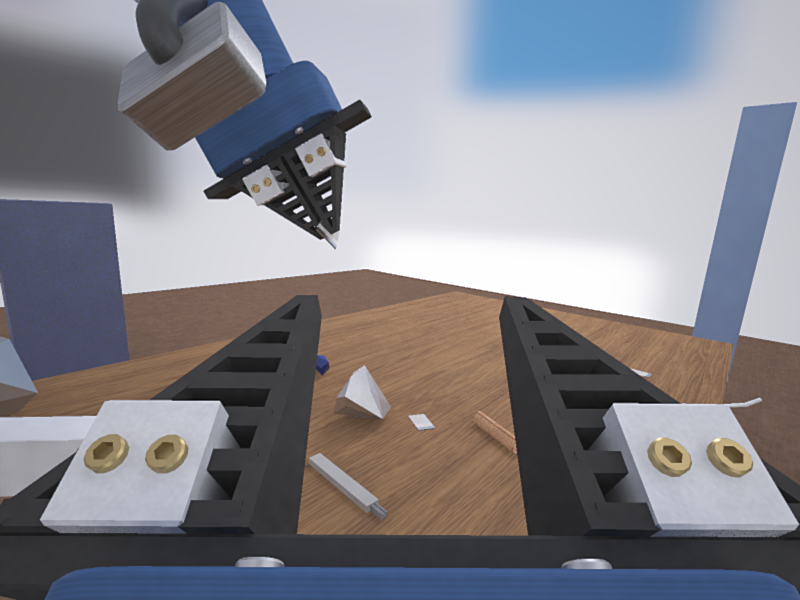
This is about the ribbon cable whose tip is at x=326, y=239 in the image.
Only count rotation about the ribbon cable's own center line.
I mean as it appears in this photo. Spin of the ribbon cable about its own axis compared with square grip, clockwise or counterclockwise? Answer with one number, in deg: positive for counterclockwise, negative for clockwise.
12

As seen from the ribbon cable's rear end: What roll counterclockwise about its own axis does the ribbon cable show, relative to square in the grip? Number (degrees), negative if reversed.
-12

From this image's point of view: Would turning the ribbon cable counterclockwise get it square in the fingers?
no
